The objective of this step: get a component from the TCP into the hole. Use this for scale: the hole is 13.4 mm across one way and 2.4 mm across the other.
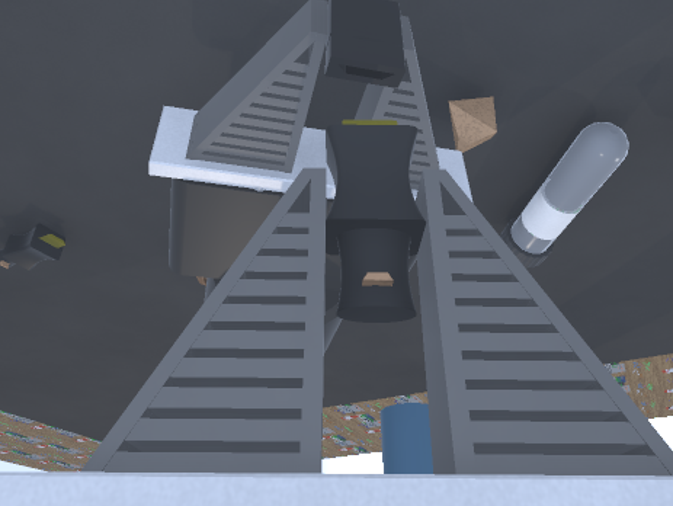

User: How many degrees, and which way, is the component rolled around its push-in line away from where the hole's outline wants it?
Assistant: 13° counterclockwise.
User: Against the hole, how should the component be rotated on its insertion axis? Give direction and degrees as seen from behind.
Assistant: Clockwise 13°
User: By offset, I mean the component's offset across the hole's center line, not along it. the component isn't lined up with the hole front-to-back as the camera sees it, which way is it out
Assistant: forward, toward the camera
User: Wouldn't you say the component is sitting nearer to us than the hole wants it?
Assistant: Yes
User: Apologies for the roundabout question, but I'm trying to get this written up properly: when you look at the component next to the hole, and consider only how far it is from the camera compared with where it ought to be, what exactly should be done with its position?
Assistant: Move it farther from the camera
